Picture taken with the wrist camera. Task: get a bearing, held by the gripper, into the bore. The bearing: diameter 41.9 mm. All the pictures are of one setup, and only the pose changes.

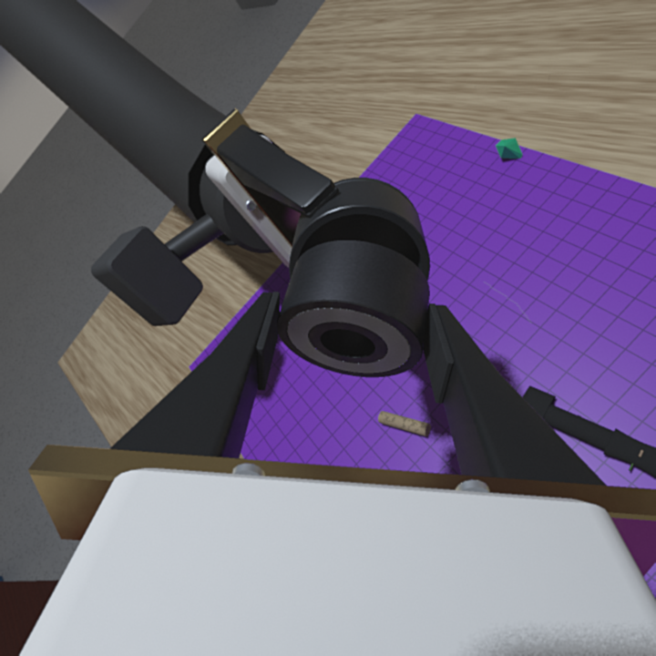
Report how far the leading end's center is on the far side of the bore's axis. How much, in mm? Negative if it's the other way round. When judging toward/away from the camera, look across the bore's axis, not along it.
-4.2

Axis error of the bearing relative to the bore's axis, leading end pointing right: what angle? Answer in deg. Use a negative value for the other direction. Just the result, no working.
11

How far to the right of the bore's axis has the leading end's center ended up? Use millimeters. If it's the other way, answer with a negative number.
0.3
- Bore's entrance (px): (358, 272)
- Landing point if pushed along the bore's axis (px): (359, 261)
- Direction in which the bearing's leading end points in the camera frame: [0.22, -0.84, 0.50]

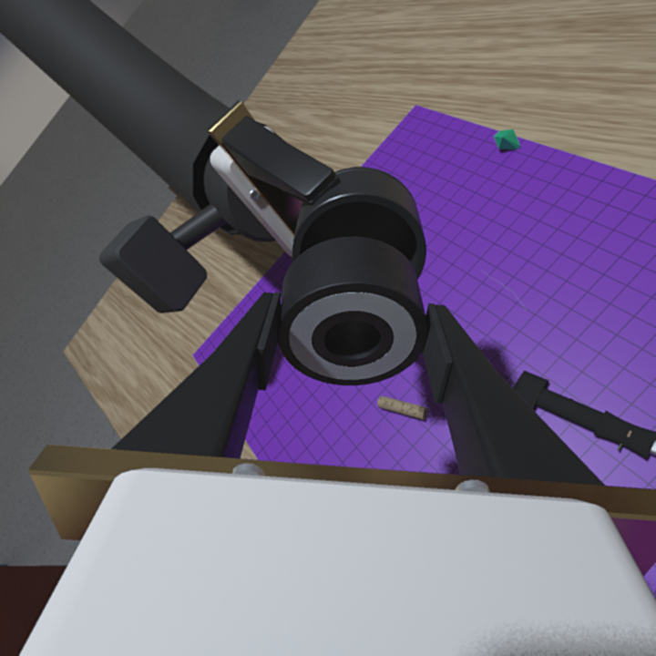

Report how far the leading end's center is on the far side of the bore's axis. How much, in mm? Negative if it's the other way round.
-1.9

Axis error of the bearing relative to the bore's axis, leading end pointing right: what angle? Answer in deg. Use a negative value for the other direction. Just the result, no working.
-3

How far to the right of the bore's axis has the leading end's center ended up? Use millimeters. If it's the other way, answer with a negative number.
-2.8
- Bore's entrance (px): (358, 257)
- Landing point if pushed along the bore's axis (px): (350, 253)
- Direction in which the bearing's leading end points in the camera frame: [0.00, -0.71, 0.70]

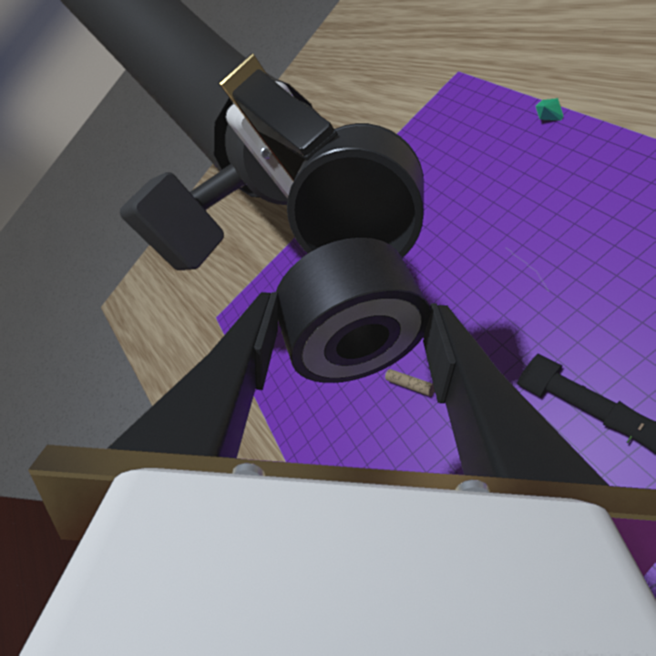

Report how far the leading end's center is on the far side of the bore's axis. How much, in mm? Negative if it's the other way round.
7.7

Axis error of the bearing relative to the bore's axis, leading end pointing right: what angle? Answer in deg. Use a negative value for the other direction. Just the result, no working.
-28
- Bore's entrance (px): (353, 217)
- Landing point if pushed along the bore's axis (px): (353, 237)
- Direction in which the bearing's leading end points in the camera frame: [-0.30, -0.76, 0.57]

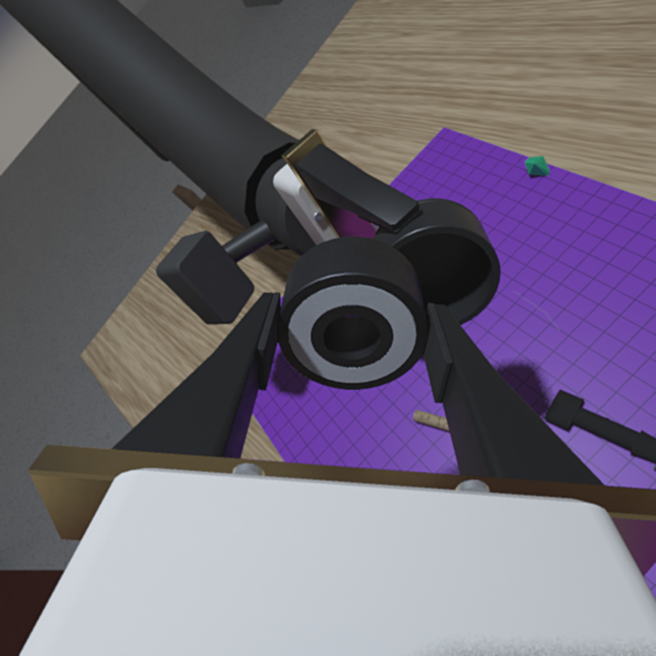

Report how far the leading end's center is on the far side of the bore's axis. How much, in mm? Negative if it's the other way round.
-19.1

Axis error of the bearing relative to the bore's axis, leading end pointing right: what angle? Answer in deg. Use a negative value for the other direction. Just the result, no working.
0

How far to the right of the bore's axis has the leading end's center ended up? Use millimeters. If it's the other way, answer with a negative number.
-28.4
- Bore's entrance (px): (435, 283)
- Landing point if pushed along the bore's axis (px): (352, 252)
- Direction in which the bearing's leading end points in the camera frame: [0.05, -0.62, 0.78]

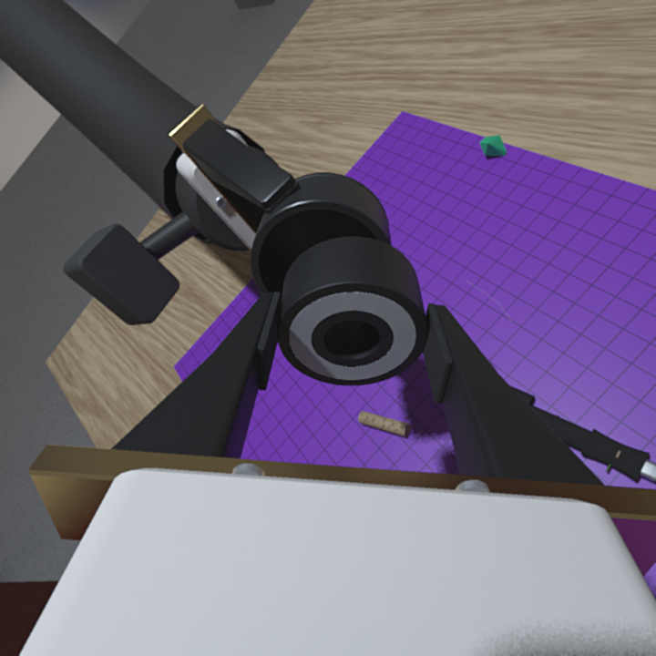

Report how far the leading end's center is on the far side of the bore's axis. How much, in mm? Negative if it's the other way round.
0.5

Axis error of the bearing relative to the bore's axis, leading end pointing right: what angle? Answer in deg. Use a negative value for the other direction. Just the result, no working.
-2

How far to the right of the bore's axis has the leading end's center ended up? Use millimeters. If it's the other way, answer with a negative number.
9.8
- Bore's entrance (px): (321, 269)
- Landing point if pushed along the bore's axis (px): (350, 272)
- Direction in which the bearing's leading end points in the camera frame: [0.01, -0.71, 0.71]
